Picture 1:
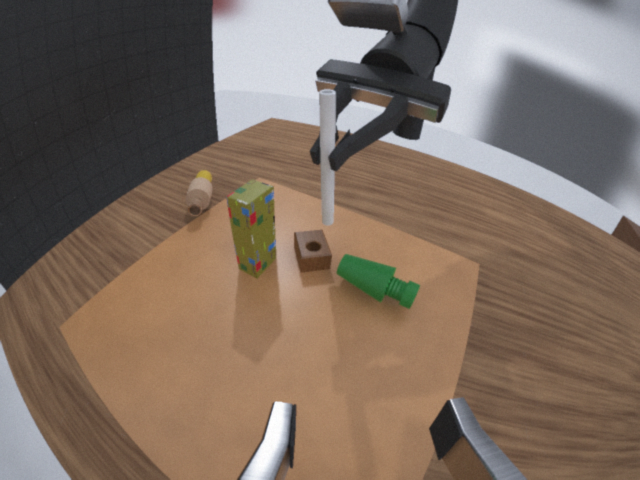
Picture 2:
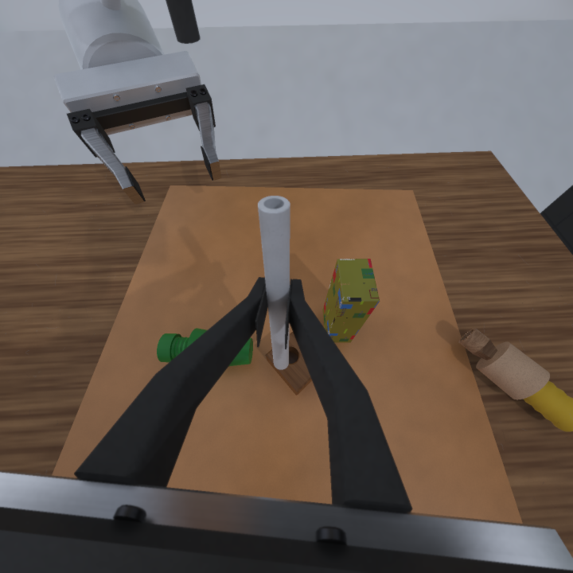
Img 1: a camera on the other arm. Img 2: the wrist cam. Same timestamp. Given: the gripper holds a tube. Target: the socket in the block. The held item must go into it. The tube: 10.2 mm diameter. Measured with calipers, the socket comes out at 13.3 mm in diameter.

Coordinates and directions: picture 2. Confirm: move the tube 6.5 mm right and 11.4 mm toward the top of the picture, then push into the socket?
No. Tilt the tube's upper end 11° toward the bottom of the picture, pivoting on its tip. Then make that move, and guide it straight in.
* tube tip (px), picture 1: x=327, y=221
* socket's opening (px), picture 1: x=313, y=245
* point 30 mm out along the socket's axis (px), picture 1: x=315, y=219
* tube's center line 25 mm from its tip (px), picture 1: x=327, y=200
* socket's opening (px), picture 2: x=290, y=354
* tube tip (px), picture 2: x=281, y=362
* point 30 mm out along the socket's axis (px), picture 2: x=291, y=342
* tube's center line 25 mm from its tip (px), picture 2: x=280, y=344
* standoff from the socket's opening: 23.7 mm
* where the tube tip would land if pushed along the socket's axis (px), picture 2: x=281, y=369
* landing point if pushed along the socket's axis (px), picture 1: x=325, y=241
